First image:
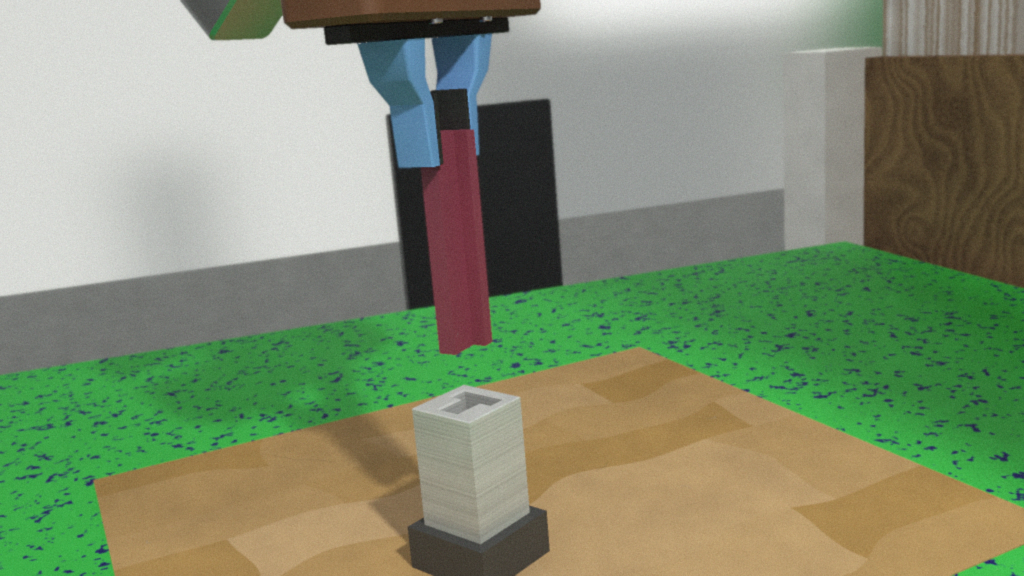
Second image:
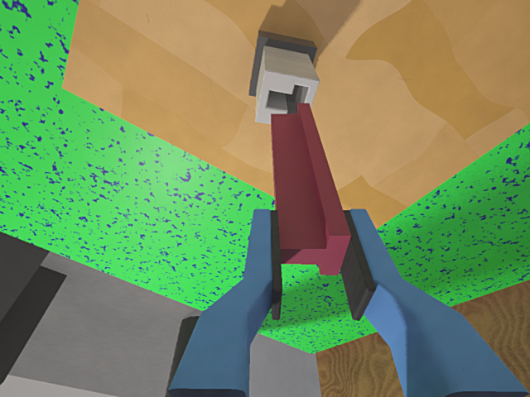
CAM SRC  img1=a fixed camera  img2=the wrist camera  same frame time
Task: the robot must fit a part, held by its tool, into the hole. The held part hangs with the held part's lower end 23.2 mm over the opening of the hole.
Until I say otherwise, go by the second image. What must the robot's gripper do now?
Roll the part 11° clockwise, as seen from its rear end. Then push it straight in.
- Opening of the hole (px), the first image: (466, 402)
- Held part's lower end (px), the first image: (460, 347)
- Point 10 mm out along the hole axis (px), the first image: (464, 378)
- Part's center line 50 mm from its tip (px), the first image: (448, 222)
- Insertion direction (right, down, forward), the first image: [0.08, 0.97, 0.24]
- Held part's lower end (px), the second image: (288, 120)
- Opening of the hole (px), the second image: (285, 102)
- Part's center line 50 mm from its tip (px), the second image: (298, 181)
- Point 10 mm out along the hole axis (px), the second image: (287, 109)
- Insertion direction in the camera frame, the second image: [0.01, -0.65, 0.76]
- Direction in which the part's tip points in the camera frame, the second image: [0.01, -0.65, 0.76]
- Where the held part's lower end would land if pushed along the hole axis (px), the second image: (285, 101)
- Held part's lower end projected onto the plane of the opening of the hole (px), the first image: (465, 402)

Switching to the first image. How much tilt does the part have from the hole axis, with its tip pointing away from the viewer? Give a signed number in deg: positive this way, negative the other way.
0
